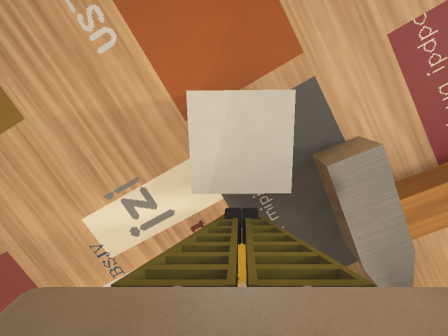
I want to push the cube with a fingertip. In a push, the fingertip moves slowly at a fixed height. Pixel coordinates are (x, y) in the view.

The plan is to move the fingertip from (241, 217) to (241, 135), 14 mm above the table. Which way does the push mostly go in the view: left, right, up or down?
up

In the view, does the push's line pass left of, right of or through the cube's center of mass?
Through it

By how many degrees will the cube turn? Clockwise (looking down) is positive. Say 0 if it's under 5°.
0
